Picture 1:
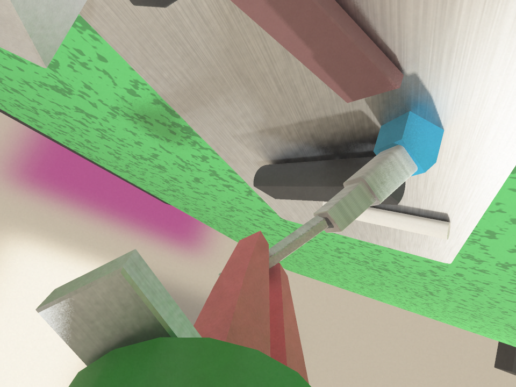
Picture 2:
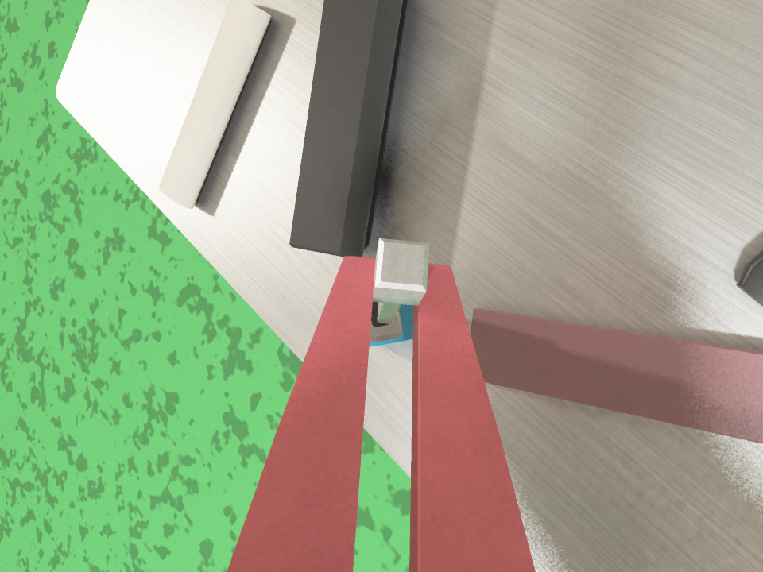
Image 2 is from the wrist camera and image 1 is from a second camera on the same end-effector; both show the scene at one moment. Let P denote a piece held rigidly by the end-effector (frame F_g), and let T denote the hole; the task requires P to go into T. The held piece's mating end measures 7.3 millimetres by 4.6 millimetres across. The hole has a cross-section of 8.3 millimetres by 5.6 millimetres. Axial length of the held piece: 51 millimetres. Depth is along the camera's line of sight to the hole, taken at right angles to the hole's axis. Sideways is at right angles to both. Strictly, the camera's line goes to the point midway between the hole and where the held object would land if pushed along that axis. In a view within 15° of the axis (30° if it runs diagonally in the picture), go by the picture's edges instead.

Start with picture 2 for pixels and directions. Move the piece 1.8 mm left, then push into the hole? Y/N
No. Swing the piece's rear end 8 degrees toward the bottom of the picture, pivoting on its leading end. Twist it 15 degrees counterclockwise, as seen from its rear end. Then make that move, and slide it straight in.
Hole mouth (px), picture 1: [326, 222]
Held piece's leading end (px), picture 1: [323, 220]
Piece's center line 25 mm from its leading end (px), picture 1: [276, 253]
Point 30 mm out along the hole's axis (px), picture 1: [275, 267]
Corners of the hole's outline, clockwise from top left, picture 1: [318, 218], [327, 217], [334, 227], [325, 228]
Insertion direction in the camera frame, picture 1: [0.76, -0.57, 0.31]
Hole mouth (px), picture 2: [379, 312]
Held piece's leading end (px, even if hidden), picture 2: [385, 311]
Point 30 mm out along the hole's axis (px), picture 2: [382, 306]
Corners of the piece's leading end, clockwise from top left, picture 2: [380, 300], [392, 301], [391, 322], [378, 321]
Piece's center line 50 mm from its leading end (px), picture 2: [402, 264]
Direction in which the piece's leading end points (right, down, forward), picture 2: [-0.06, 0.24, 0.97]
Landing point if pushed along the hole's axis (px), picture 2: [385, 311]
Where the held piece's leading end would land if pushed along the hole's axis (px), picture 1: [324, 219]
